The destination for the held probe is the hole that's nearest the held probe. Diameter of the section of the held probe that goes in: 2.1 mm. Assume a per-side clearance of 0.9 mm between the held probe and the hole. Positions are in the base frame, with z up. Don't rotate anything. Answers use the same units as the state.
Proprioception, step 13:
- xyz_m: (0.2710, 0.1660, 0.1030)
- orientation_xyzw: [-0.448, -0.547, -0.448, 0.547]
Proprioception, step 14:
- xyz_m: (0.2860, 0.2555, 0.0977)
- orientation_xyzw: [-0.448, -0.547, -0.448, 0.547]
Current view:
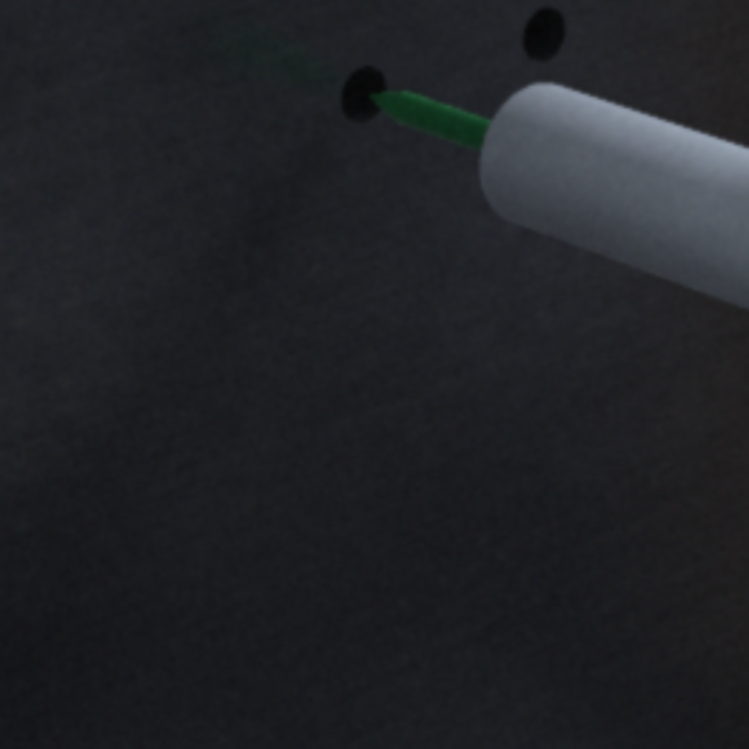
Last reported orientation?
[-0.448, -0.547, -0.448, 0.547]

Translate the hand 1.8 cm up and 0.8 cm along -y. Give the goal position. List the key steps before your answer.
Now at (0.2860, 0.2555, 0.0977)
Move by (0.0000, -0.0080, 0.0180)
x: 0.2860 + 0.0000 = 0.2860
y: 0.2555 - 0.0080 = 0.2475
z: 0.0977 + 0.0180 = 0.1157
=> (0.2860, 0.2475, 0.1157)
